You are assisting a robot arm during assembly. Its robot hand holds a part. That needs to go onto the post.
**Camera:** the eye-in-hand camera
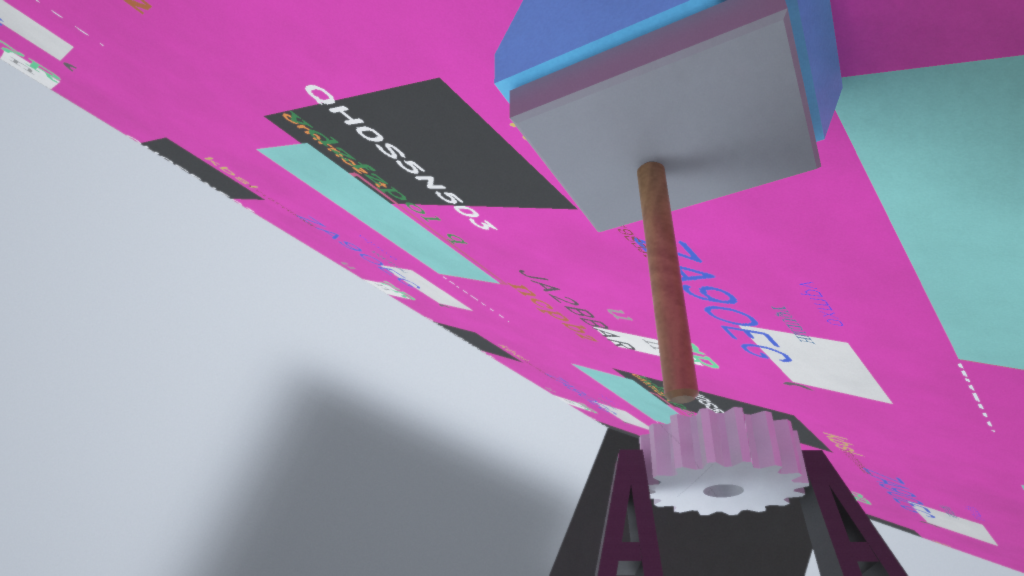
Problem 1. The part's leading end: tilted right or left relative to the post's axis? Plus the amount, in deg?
right, 1.0 degrees
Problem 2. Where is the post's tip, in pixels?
[682, 399]
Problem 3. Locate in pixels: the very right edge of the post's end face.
[694, 398]
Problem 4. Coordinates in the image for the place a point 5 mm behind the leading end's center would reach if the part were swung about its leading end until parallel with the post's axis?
[721, 472]
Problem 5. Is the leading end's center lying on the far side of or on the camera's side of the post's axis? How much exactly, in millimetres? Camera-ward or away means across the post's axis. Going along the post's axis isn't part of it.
far side, 2 mm
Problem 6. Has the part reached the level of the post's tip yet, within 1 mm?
no
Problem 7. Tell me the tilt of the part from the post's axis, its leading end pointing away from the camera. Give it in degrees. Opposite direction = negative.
6.9
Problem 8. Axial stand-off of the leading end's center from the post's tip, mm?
7 mm
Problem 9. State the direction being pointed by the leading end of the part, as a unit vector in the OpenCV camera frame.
[0.05, -0.80, 0.60]
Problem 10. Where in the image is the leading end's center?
[716, 440]
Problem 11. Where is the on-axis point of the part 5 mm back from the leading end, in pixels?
[720, 471]
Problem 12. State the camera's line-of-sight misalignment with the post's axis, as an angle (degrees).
71.1 degrees
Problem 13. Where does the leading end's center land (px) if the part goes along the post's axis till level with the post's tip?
[709, 400]
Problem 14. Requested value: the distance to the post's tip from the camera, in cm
11.0 cm
